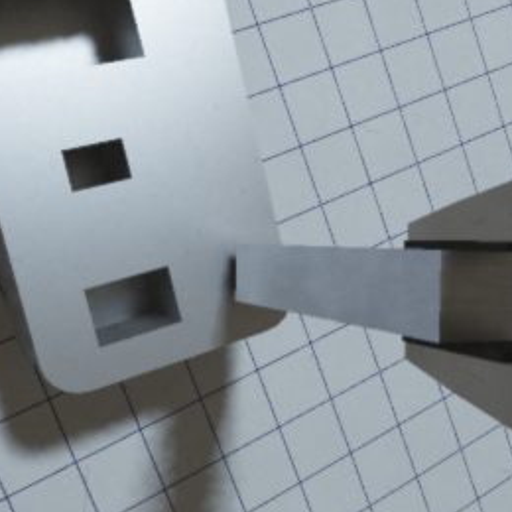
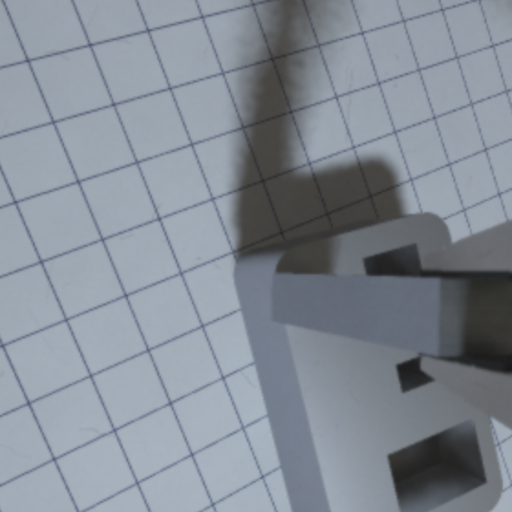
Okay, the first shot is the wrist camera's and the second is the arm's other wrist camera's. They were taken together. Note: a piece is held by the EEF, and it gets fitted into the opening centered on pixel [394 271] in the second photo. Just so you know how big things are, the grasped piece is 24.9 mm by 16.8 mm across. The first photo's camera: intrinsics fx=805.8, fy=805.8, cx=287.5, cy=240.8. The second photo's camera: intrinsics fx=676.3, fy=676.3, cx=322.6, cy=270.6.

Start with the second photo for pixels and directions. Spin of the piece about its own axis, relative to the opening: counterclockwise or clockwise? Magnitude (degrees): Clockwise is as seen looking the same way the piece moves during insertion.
Clockwise, 16°

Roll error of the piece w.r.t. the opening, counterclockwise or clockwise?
Clockwise

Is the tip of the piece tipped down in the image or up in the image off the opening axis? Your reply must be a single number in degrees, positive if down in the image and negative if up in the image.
0

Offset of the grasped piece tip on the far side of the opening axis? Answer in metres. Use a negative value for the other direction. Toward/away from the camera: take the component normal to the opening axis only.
-0.0409

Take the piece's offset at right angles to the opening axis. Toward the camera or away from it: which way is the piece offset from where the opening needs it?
Toward
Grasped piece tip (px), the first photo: [274, 272]
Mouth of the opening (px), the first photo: [134, 305]
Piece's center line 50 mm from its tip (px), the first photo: [356, 281]
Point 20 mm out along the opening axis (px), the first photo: [152, 312]
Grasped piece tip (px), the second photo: [304, 297]
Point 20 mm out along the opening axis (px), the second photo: [422, 272]
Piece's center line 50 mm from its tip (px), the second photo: [371, 304]
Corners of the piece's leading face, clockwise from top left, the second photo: [272, 273], [335, 274], [334, 320], [271, 321]
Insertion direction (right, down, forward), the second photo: [-0.42, -0.01, 0.91]
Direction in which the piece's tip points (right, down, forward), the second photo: [-0.42, -0.01, 0.91]
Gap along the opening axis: 0.0064 m
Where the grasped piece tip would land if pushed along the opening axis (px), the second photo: [297, 296]
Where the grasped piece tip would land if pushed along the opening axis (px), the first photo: [266, 271]
